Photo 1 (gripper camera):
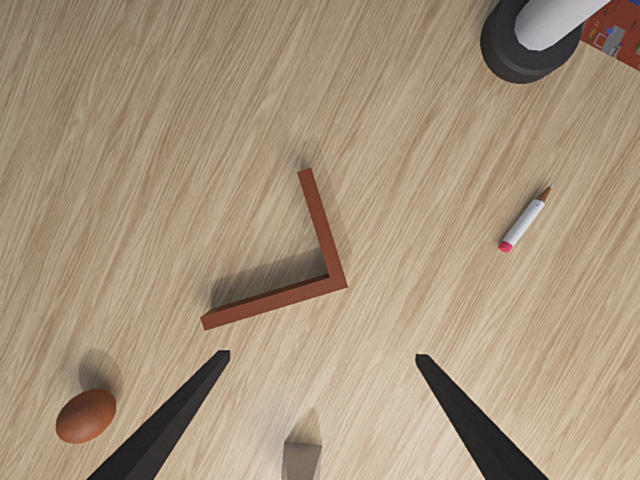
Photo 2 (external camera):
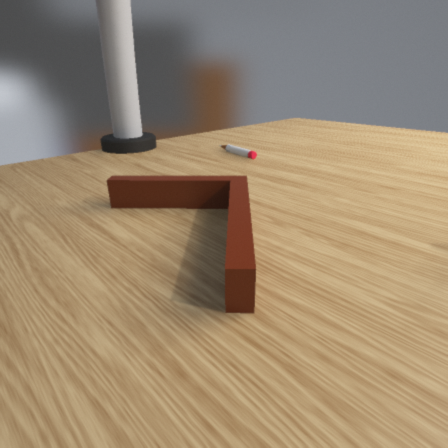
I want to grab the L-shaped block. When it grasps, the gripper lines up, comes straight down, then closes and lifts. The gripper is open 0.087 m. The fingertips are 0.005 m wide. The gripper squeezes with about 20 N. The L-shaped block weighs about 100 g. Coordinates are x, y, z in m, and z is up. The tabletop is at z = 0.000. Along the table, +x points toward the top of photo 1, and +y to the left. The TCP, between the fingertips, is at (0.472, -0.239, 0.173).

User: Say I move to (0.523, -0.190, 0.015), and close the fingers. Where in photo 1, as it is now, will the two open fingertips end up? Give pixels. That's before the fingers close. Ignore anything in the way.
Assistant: (236, 232) and (318, 233)

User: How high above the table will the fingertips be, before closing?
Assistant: 0.015 m

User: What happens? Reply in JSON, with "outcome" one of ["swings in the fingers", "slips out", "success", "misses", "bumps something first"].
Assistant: {"outcome": "bumps something first"}
